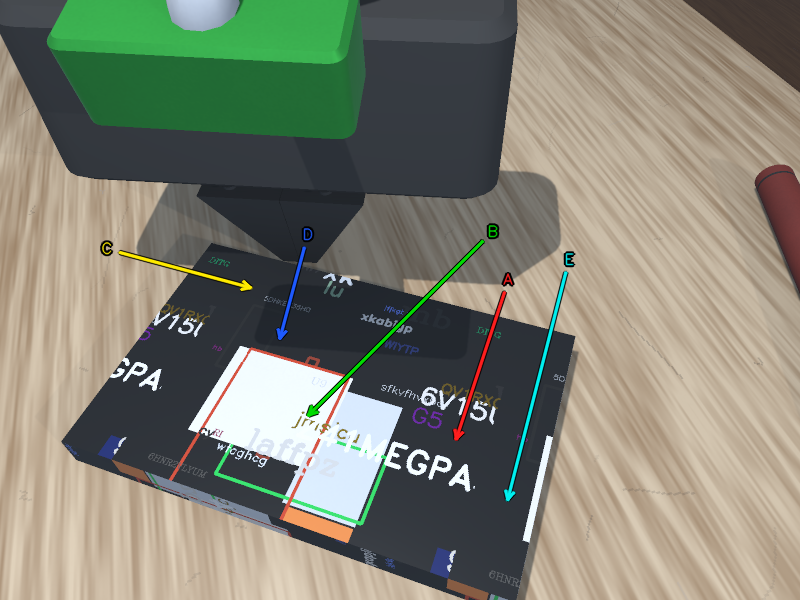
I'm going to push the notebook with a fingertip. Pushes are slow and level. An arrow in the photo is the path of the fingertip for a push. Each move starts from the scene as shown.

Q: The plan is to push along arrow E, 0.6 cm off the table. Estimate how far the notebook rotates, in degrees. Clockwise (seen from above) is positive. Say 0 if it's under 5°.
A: 37

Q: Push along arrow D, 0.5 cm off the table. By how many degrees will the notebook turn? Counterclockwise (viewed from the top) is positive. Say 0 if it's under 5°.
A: 19
